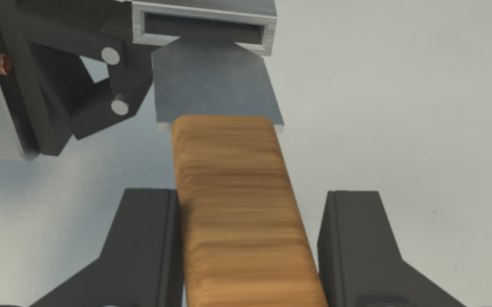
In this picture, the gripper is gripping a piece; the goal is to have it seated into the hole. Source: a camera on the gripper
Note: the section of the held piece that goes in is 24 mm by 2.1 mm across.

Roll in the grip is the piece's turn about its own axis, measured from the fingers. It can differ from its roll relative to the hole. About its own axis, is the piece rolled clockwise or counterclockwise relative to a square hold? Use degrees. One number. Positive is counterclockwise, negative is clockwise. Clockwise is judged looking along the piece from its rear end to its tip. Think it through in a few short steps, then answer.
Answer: Across its tip, its midline runs from (180,39) to (228,41)
Square in the fingers, that would run from (180,42) to (228,39)
So it's rolled about 8° clockwise
Answer: -8

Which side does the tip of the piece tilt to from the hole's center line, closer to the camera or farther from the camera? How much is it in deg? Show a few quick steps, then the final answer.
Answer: If it were straight, the piece would be seen about 28° from end-on
It's seen about 29° from end-on
Its rear end leans 29 - 28 = 1° farther from the camera, so its tip points closer to the camera
Answer: Closer, 1 degree

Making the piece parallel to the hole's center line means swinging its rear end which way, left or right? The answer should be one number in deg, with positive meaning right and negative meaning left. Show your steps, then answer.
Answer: Tip at (204,40)
50 mm back along its center line: (234,194)
If it were straight, that would be at (203,193)
The difference has a component of 31.4 px right
At about 6.1 px/mm, that's 31.4 / 6.1 = 5.1 mm
Its rear end leans asin(5.1 / 50) = 6° that way, so its tip points left
Answer: -6

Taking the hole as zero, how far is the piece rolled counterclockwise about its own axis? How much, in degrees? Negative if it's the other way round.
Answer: -1

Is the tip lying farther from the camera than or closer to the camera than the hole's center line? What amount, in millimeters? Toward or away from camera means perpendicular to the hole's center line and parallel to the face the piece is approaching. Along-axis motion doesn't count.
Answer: Farther, 1.9 mm

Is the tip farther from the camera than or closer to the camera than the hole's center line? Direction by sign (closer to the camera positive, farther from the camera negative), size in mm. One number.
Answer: -1.9

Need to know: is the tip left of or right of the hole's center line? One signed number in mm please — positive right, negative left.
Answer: 0.0

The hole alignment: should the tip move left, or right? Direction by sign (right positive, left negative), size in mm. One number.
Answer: 0.0

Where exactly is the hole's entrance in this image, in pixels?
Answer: (204,31)

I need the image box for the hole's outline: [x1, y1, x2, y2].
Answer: [143, 14, 265, 46]

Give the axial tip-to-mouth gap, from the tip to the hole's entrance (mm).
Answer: 0.7 mm

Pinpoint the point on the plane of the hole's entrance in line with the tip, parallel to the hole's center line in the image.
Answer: (204,38)
